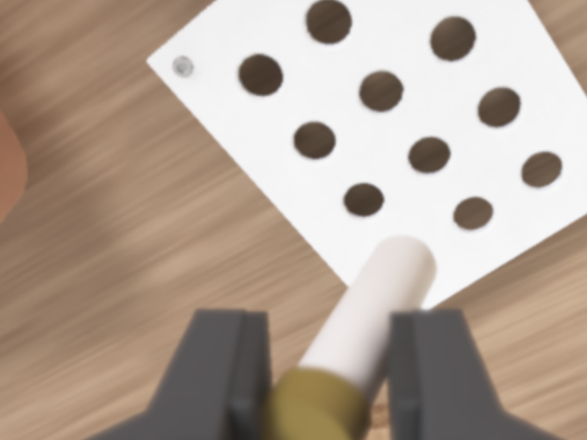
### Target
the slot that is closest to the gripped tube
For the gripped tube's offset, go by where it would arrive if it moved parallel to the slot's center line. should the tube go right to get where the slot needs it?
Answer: no
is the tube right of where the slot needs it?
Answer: yes
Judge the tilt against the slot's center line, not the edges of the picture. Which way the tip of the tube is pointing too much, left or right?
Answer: It points too much to the right.
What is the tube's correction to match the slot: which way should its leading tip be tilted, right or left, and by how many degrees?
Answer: Left, 20 degrees
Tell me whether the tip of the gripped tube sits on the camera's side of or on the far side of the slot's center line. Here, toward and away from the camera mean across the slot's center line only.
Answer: camera's side
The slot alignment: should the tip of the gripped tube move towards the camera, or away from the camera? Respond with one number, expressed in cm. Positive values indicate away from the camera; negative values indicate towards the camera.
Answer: 0.26
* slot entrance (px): (381, 94)
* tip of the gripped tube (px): (406, 261)
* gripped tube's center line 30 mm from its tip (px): (326, 400)
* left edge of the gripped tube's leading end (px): (377, 259)
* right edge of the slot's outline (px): (404, 91)
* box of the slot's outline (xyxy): [358, 71, 404, 116]
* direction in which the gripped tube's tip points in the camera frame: [0.34, -0.54, 0.77]
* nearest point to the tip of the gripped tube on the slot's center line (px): (399, 278)
